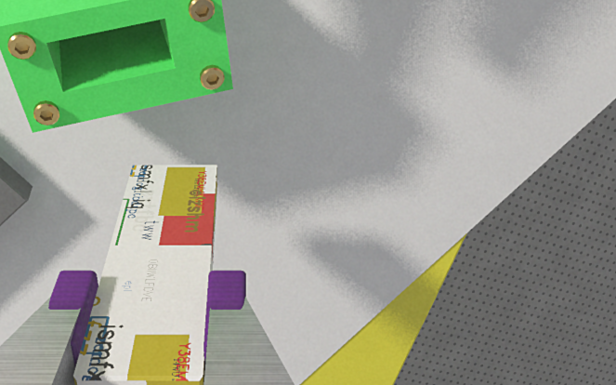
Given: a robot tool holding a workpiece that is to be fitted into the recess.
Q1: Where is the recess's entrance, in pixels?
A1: (113,56)
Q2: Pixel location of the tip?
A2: (175,177)
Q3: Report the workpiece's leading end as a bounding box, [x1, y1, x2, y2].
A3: [135, 166, 215, 188]
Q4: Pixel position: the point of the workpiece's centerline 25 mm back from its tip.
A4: (168,223)
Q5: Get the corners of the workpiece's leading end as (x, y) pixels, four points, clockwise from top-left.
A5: (135,166), (214,166), (215,188), (137,188)
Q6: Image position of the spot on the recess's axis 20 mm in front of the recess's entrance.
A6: (120,95)
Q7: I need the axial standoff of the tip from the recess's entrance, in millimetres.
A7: 3.3
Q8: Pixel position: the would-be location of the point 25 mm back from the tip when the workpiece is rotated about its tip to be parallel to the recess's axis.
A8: (190,232)
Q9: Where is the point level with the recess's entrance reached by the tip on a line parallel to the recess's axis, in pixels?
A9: (173,170)
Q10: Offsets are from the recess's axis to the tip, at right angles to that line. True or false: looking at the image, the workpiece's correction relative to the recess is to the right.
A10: False
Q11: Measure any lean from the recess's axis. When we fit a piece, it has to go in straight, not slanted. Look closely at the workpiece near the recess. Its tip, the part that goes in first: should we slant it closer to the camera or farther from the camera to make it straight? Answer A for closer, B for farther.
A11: A
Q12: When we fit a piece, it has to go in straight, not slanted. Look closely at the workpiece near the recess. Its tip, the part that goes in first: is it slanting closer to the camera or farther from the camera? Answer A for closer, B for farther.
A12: B
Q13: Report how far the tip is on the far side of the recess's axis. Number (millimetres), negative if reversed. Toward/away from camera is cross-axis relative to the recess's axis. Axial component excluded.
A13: 40.1
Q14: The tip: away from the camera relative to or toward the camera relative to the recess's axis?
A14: away
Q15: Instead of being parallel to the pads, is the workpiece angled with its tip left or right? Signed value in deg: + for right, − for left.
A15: 0
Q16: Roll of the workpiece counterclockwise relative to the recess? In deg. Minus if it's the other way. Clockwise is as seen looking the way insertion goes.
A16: -7
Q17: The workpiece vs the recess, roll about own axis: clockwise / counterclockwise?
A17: clockwise
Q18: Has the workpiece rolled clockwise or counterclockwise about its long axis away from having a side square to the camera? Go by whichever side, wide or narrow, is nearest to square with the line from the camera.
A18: counterclockwise
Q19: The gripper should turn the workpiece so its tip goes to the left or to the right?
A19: So the tip goes to the left.
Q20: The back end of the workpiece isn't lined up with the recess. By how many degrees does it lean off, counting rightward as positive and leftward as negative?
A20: -12°
